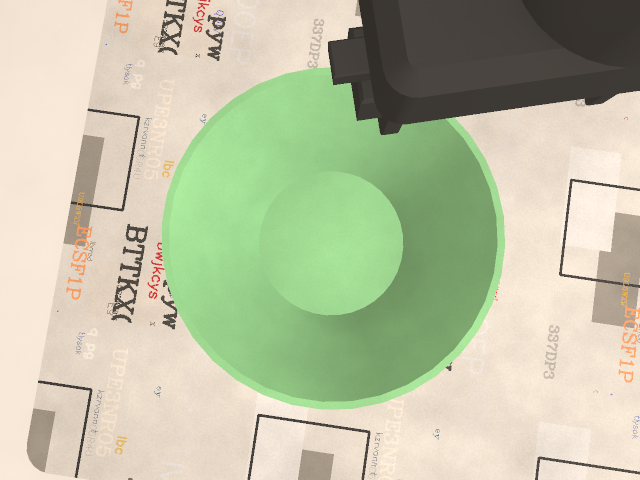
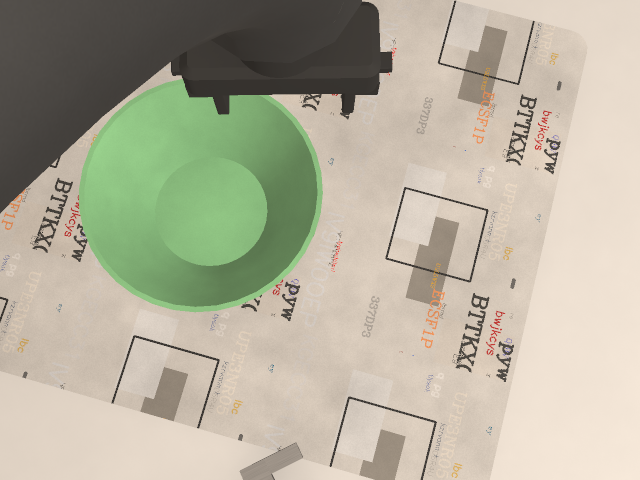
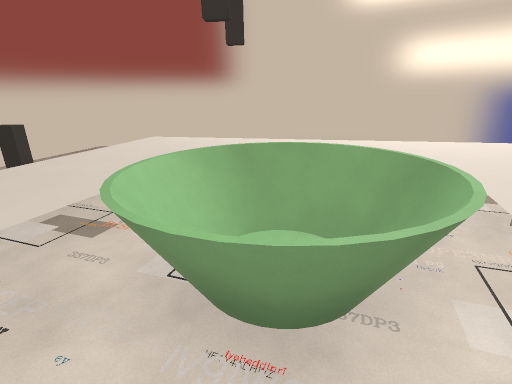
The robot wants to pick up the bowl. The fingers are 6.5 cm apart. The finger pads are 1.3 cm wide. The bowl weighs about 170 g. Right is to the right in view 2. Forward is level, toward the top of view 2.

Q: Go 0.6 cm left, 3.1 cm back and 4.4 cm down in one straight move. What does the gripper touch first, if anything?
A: Nothing
